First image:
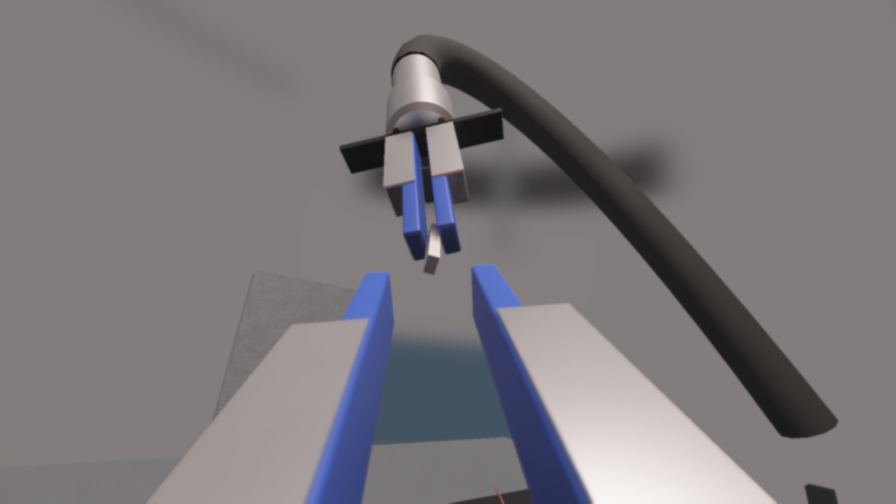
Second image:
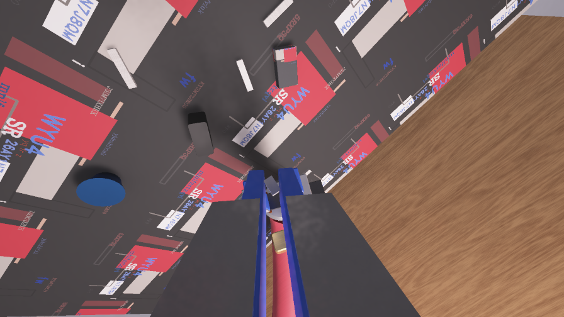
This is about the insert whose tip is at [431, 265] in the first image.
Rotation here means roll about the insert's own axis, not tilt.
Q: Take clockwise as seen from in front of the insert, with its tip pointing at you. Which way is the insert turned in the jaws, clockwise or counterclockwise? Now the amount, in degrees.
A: clockwise, 29°

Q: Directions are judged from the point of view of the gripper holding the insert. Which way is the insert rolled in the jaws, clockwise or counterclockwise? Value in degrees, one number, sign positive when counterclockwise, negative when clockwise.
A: 29
